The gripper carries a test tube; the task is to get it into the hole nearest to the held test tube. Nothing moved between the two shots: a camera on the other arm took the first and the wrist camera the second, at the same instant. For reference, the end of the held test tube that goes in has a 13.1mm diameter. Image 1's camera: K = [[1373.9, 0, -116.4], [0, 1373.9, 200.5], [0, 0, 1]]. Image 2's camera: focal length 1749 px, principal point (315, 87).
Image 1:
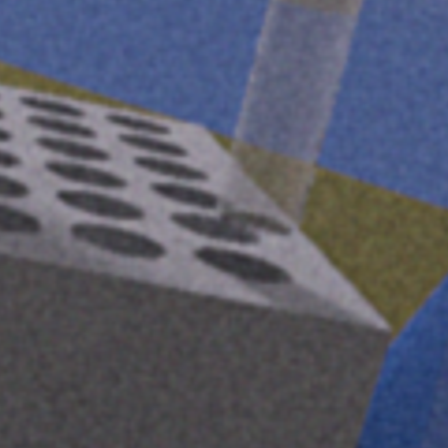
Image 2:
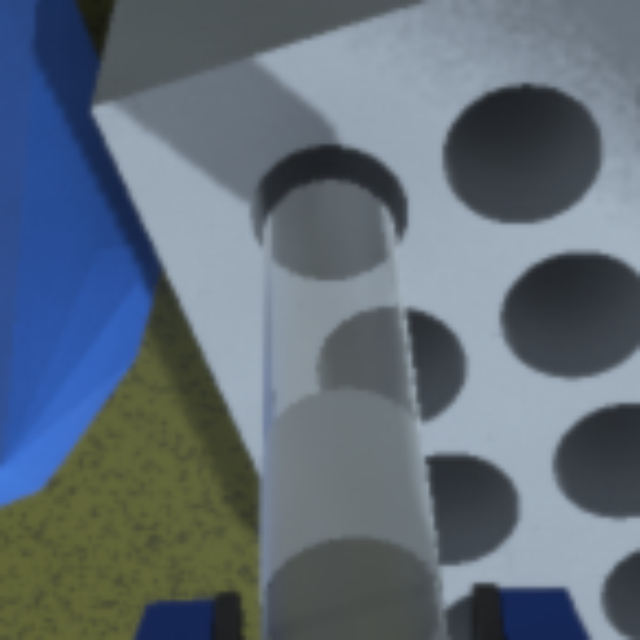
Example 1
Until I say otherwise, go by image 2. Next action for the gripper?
Shift the test tube 2.7 mm farther from the camera. Then guide it straight in.
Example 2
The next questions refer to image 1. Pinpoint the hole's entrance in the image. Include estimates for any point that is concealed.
(242, 265)
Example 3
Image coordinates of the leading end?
(255, 222)
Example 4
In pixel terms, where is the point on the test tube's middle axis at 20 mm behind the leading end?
(288, 103)
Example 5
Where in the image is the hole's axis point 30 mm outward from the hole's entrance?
(293, 89)
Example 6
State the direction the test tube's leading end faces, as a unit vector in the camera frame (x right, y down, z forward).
[-0.17, 0.94, 0.29]
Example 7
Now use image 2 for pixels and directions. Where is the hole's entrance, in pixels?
(329, 214)
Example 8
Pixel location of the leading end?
(328, 233)
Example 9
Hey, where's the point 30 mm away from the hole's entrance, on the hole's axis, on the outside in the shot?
(334, 387)
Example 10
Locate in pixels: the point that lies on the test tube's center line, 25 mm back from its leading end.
(338, 378)
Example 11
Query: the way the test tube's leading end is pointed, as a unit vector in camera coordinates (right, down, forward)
[-0.03, -0.43, 0.90]
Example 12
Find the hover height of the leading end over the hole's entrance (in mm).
8.1
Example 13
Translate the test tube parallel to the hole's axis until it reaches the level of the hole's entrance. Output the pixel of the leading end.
(327, 192)
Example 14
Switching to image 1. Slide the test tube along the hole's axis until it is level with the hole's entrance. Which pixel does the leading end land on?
(242, 269)
